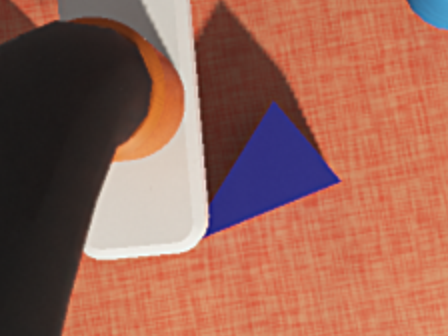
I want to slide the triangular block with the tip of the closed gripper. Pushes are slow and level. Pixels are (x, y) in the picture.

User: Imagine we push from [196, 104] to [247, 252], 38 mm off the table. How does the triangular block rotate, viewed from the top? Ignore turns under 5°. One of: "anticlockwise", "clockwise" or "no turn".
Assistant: anticlockwise
